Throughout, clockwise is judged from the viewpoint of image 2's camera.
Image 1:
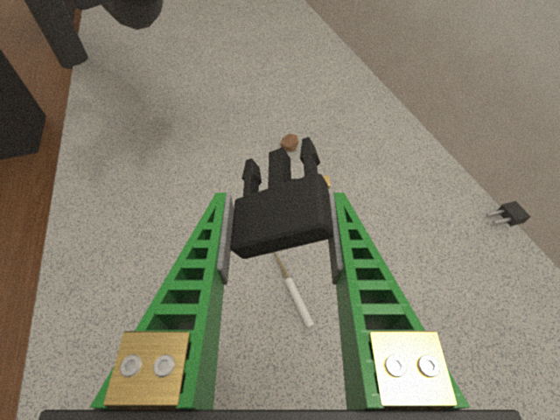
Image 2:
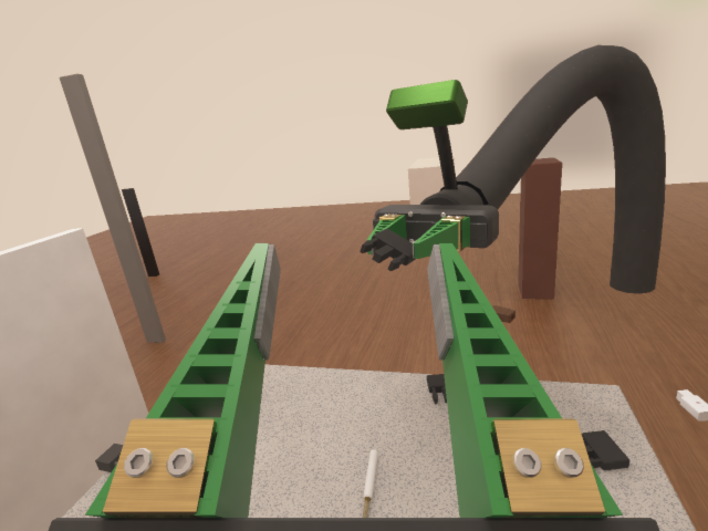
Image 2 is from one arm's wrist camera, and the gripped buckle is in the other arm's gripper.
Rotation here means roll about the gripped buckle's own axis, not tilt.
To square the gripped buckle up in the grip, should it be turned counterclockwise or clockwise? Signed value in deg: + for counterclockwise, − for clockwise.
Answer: 27
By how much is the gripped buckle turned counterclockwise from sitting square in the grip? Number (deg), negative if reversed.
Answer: -27
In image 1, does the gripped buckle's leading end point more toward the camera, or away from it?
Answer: Away
